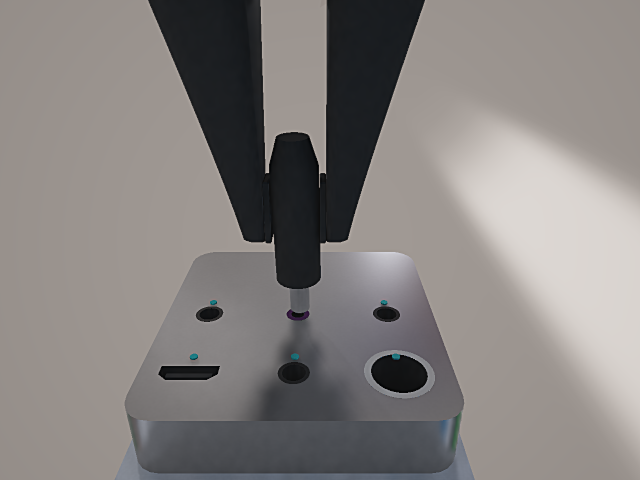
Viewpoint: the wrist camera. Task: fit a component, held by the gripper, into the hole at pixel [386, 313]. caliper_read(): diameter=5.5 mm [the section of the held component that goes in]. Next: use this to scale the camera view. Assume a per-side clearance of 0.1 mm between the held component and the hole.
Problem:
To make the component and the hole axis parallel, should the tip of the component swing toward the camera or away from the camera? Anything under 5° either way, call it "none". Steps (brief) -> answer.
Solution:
Tip at (300, 309)
50 mm back along its center line: (292, 137)
If it were straight, that would be at (296, 135)
The difference has a component of 2.1 px toward the camera
At about 1.11 px/mm, that's 2.1 / 1.11 = 1.9 mm
Its tail end leans asin(1.9 / 50) = 2° that way, so its tip points away from the camera
Answer: none

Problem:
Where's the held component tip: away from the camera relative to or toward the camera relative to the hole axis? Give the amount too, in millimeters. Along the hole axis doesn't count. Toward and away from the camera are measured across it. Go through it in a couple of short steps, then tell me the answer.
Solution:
Tip at (300, 309), hole at (386, 313)
Gap along the axis ≈ 1.7 mm
Pushed straight in, it lands at (300, 314)
Its miss has a component of 3.4 px toward the camera
Scale that way ≈ 2.0 px/mm
Offset = 3.4 / 2.0 = 1.7 mm
Answer: Toward, 1.7 mm

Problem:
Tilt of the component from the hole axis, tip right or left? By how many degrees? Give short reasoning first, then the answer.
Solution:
Tip at (300, 309)
50 mm back along its center line: (292, 137)
If it were straight, that would be at (296, 135)
The difference has a component of 3.1 px left
At about 4.18 px/mm, that's 3.1 / 4.18 = 0.7 mm
Its tail end leans asin(0.7 / 50) = 1° that way, so its tip points right
Answer: Right, 1°
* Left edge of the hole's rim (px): (376, 313)
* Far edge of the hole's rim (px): (385, 308)
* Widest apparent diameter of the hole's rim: 20 px
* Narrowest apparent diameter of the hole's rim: 11 px
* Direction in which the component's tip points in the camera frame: [0.02, 0.88, 0.47]
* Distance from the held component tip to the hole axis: 24.7 mm
